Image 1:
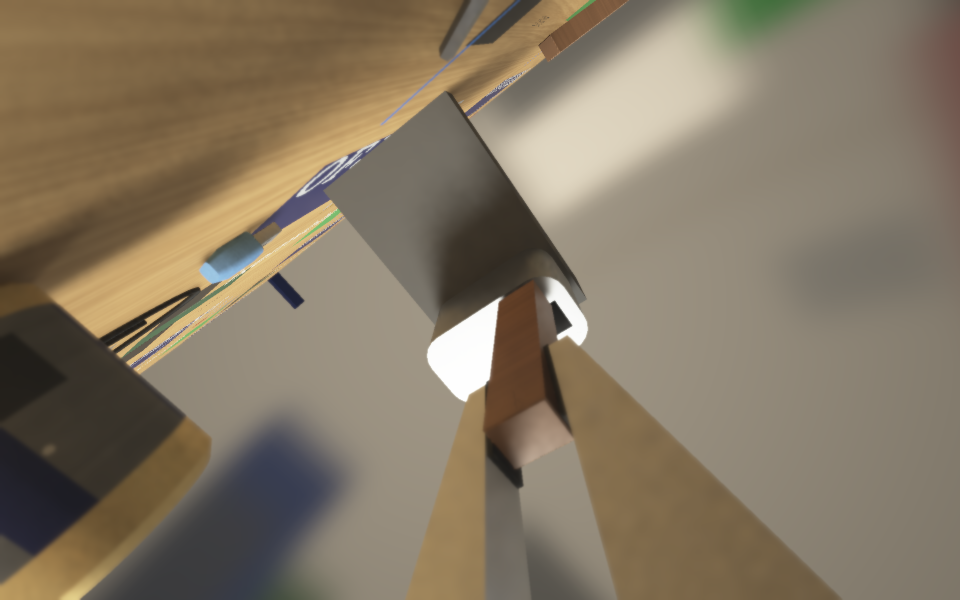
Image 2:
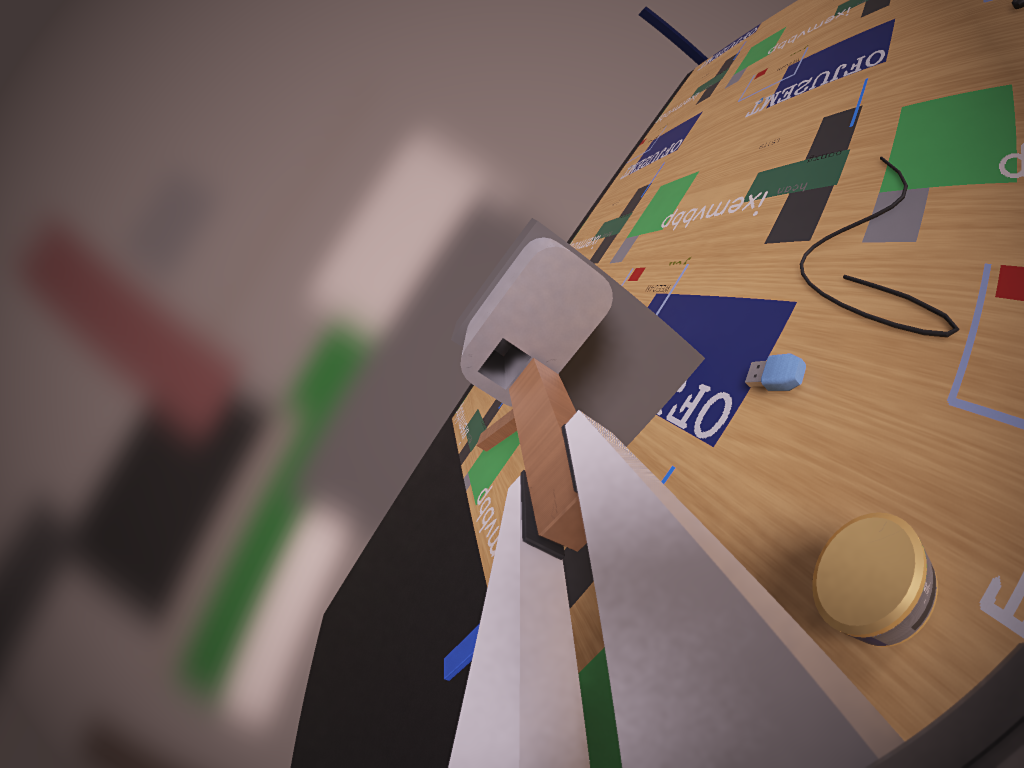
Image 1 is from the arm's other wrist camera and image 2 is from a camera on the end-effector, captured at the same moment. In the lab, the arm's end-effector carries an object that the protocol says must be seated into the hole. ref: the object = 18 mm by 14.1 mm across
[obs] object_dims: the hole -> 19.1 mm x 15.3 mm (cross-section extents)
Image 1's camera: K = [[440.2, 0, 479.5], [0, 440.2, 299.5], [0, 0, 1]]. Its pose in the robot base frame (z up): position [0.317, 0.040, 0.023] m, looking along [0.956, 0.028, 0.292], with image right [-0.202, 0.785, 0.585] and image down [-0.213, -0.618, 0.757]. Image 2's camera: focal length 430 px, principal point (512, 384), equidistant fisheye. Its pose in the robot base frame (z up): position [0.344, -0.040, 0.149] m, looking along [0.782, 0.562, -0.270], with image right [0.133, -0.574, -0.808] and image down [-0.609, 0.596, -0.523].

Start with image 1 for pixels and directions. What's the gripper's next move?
Swing the object's tail end 2 degrees to the right and 2 degrees away from the viewer, pivoting on its leading end. Shift the object 7 mm to the right and 13 mm away from the viewer. Then slide it straight in.
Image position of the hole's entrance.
(545, 324)
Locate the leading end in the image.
(524, 303)
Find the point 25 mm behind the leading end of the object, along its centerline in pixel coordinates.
(525, 326)
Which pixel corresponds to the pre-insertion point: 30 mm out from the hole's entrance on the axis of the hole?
(553, 358)
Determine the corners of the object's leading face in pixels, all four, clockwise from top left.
(500, 301), (532, 280), (549, 304), (516, 324)
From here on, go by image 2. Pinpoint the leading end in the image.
(533, 381)
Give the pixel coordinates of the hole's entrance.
(504, 364)
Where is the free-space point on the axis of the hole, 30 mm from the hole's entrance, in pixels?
(506, 394)
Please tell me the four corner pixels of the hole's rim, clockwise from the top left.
(502, 337), (531, 357), (505, 389), (477, 371)
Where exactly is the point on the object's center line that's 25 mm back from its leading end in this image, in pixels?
(542, 408)
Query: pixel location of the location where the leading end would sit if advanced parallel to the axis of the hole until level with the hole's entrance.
(533, 379)
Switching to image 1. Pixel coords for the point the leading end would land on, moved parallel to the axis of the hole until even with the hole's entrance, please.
(524, 301)
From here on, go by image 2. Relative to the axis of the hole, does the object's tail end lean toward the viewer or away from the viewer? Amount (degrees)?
1 degree away
